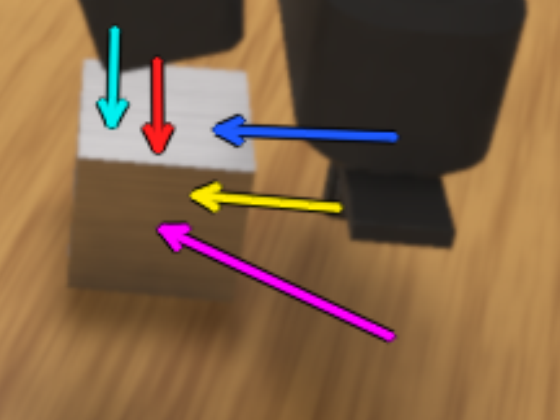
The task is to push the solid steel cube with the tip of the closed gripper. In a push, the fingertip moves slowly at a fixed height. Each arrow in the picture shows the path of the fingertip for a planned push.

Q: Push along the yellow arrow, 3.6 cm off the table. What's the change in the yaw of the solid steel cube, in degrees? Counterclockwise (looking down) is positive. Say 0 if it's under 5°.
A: -17
